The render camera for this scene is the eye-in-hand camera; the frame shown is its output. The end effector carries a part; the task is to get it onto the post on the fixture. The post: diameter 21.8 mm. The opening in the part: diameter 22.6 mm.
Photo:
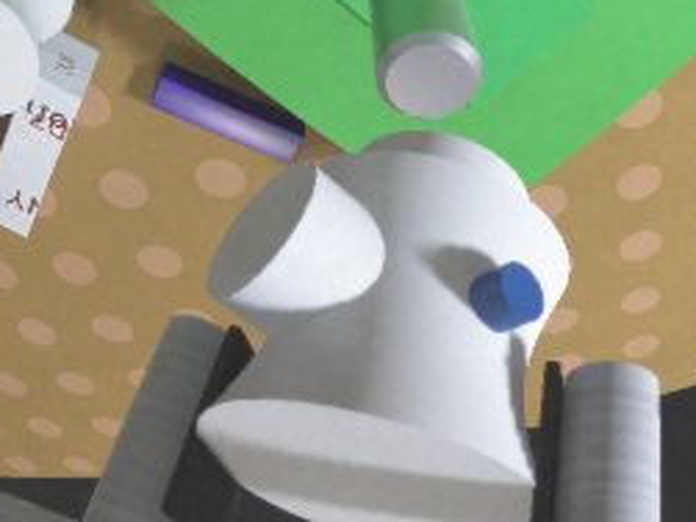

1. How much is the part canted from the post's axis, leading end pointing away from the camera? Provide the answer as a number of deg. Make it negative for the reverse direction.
-2

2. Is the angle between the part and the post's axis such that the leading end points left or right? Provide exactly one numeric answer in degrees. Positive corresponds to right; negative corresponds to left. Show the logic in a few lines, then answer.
Leading end at [438, 195]
50 mm back along its center line: [375, 459]
If it were straight, that would be at [496, 450]
The difference has a component of 121.8 px left
At about 7.61 px/mm, that's 121.8 / 7.61 = 16.0 mm
Its back end leans asin(16.0 / 50) = 19° that way, so its leading end points right
So: +19

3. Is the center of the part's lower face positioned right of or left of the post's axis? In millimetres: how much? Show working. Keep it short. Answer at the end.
Leading end at [438, 195], post at [430, 82]
Gap along the axis ≈ 30.9 mm
Pushed straight on, it lands at [419, 89]
Its miss has a component of 11.8 px left
Scale that way ≈ 4.98 px/mm
Offset = 11.8 / 4.98 = 2.4 mm
So: 2.4 mm left

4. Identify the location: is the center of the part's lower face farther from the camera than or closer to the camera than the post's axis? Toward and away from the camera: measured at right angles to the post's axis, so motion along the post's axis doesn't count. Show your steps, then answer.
Leading end at [438, 195], post at [430, 82]
Gap along the axis ≈ 30.9 mm
Pushed straight on, it lands at [419, 89]
Its miss has a component of 5.6 px farther from the camera
Scale that way ≈ 4.05 px/mm
Offset = 5.6 / 4.05 = 1.4 mm
So: Farther
